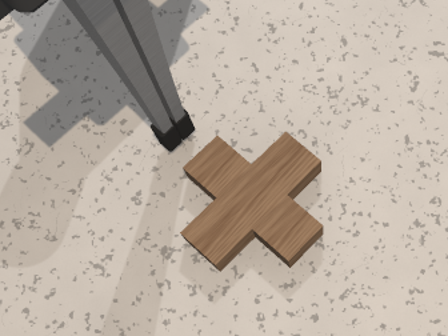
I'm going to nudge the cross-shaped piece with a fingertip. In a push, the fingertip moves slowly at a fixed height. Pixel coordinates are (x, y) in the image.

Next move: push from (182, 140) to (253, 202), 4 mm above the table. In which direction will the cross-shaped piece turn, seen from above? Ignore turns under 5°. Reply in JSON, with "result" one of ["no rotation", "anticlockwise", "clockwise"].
{"result": "no rotation"}
